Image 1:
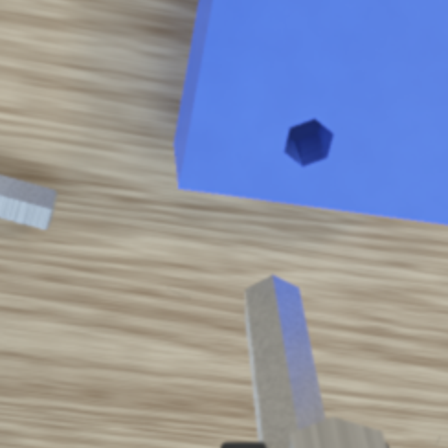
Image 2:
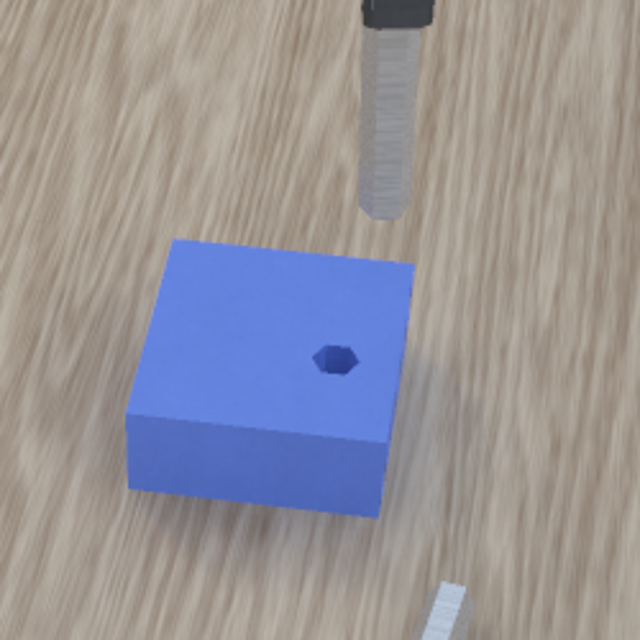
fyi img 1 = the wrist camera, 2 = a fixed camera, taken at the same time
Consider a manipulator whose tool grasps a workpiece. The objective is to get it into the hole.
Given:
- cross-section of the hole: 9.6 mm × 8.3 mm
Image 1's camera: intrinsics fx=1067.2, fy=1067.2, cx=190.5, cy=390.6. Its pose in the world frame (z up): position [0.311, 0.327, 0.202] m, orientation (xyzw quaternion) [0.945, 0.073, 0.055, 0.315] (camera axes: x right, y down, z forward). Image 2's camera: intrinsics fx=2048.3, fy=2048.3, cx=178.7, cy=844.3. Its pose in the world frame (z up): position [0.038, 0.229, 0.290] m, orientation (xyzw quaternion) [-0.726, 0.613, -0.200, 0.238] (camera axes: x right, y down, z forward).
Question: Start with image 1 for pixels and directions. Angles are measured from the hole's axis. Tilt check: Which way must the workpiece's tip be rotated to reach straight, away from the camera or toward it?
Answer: The tip must be rotated 3° toward the camera.
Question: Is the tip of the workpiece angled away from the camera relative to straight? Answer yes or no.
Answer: yes
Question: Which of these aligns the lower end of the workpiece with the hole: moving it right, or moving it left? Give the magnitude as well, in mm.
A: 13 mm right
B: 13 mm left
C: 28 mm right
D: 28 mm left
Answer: A
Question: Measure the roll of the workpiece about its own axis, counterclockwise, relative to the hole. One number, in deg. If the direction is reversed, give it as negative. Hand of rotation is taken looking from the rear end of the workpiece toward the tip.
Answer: 11
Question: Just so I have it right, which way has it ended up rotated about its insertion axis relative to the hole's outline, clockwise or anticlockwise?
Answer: Anticlockwise
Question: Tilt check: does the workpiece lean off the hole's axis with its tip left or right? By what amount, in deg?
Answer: 2 degrees right
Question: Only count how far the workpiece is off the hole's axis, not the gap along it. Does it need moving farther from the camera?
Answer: No.
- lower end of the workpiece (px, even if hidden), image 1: x=271, y=300
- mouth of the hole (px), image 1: x=308, y=143
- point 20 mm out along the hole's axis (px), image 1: x=325, y=192
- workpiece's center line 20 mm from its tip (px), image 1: x=282, y=372
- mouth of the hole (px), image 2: x=335, y=359
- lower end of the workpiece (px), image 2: x=384, y=206
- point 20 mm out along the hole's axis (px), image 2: x=341, y=277
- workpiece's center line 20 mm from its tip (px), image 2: x=388, y=110
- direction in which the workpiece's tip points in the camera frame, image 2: [0.05, 0.56, 0.83]
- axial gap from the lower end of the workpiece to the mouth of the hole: 45 mm
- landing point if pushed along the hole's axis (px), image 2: x=366, y=400
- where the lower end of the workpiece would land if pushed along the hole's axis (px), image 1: x=243, y=171
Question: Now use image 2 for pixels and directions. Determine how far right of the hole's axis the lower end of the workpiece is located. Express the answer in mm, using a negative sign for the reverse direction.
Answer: 7
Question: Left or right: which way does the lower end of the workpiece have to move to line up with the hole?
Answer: left
